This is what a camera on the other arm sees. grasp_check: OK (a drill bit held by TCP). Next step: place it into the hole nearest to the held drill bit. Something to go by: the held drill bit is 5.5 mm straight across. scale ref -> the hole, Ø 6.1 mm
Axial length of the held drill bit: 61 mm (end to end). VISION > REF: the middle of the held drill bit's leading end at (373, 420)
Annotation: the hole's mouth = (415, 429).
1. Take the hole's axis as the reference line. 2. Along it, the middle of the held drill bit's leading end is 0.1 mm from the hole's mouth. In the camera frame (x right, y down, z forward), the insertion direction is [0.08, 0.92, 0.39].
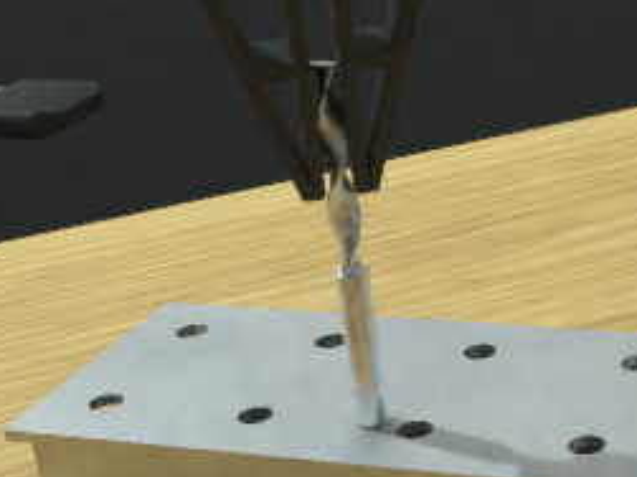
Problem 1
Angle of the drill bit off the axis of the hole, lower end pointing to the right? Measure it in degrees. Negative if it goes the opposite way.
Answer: 0
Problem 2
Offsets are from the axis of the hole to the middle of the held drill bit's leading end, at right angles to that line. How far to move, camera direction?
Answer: 4.9 mm toward the camera.
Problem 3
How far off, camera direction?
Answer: 4.9 mm too far from the camera.
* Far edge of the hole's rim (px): (413, 421)
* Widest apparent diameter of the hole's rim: 38 px
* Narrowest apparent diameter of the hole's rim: 17 px
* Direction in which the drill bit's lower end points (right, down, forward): [0.08, 0.92, 0.39]
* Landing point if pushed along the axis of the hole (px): (373, 421)
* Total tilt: 0°
